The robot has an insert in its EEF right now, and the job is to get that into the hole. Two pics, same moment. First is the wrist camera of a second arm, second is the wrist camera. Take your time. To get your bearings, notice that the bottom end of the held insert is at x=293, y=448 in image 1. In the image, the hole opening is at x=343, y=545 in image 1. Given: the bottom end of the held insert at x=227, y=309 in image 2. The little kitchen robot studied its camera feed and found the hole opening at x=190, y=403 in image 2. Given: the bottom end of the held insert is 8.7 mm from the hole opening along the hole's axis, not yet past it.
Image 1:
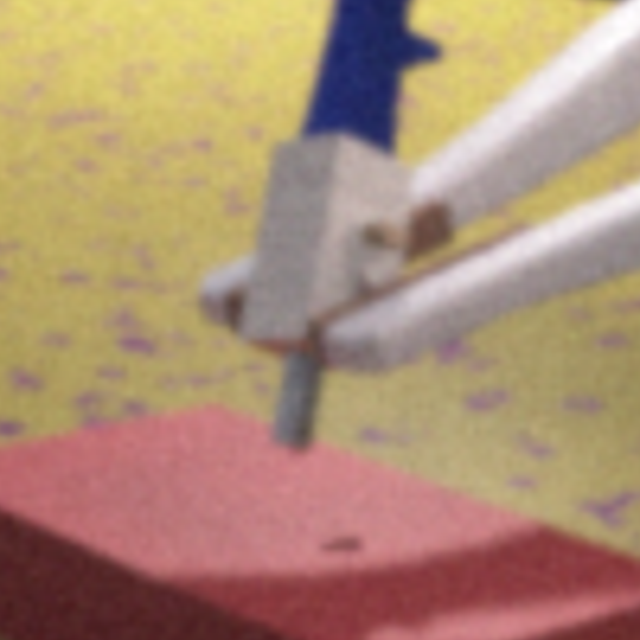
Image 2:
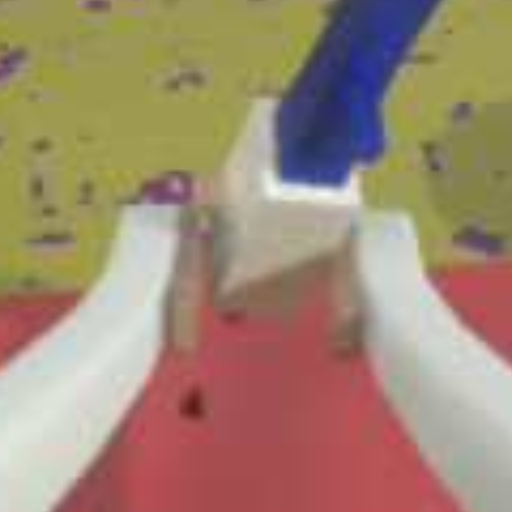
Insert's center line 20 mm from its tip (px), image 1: x=330, y=237
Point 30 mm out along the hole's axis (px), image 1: x=360, y=224
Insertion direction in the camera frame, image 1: [-0.05, 0.96, 0.27]
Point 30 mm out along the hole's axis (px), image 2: x=180, y=144
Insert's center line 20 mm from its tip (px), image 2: x=282, y=200
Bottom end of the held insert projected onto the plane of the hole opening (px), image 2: x=229, y=379
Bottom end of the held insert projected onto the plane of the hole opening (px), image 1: x=289, y=539
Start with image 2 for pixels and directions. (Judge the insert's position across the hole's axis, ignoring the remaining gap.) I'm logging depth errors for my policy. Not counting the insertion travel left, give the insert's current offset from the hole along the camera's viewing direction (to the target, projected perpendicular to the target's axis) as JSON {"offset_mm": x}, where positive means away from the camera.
{"offset_mm": 3.2}
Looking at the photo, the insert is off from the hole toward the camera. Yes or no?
No
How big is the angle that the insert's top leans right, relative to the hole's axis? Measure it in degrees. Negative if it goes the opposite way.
15
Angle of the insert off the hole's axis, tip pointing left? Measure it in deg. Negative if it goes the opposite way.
15
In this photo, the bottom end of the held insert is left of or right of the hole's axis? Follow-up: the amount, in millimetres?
4.0 mm right
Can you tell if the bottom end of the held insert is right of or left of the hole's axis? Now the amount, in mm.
4.0 mm right
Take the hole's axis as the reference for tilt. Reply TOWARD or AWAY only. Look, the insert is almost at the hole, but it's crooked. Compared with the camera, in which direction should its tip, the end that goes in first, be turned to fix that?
TOWARD
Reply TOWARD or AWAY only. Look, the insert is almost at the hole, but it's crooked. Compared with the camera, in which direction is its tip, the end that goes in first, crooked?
AWAY
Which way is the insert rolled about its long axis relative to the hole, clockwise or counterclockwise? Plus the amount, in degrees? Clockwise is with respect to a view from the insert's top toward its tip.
Unclear from this view: somewhere between 25° clockwise and 8° counterclockwise. I'd look again from closer, or from another side.
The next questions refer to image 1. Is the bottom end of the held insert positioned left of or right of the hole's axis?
Left
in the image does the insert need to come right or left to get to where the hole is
right
